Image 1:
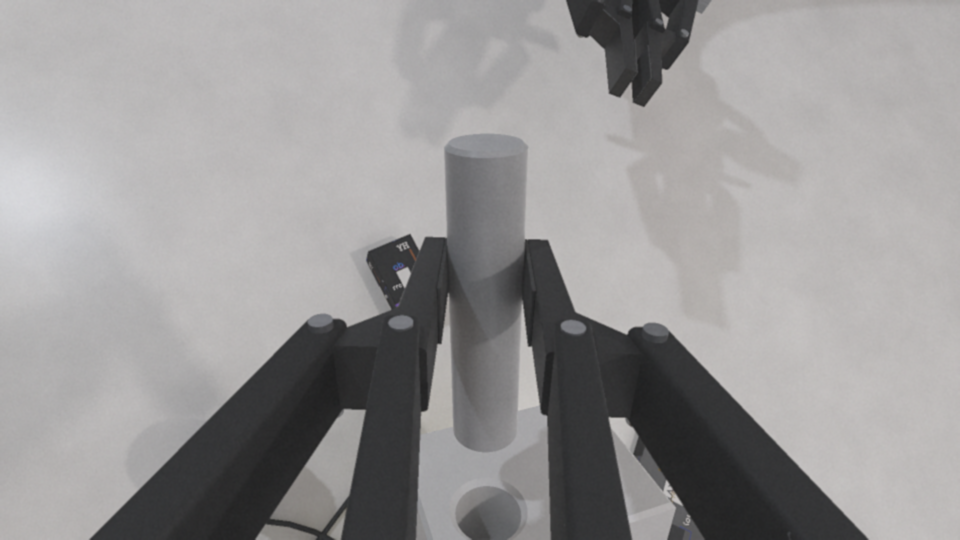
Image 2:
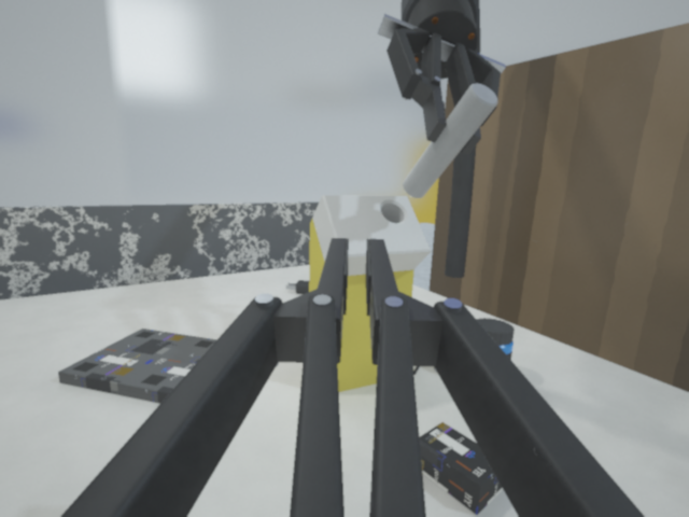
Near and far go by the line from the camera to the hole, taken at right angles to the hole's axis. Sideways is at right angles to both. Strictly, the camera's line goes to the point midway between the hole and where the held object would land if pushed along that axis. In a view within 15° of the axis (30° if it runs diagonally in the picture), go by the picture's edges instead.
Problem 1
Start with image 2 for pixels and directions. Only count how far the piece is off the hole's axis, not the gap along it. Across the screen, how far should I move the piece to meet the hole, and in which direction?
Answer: 3 mm to the left
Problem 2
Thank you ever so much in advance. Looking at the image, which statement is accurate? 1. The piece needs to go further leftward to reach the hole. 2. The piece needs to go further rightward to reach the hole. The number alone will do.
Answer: 1
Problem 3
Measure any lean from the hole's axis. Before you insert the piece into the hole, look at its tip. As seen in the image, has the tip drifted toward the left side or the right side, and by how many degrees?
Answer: The left side, 2 degrees
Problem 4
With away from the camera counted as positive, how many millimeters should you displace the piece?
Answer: 2 mm
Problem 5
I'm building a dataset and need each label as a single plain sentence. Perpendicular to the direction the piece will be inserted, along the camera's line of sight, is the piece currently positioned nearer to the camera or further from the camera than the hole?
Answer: It is positioned nearer to the camera.
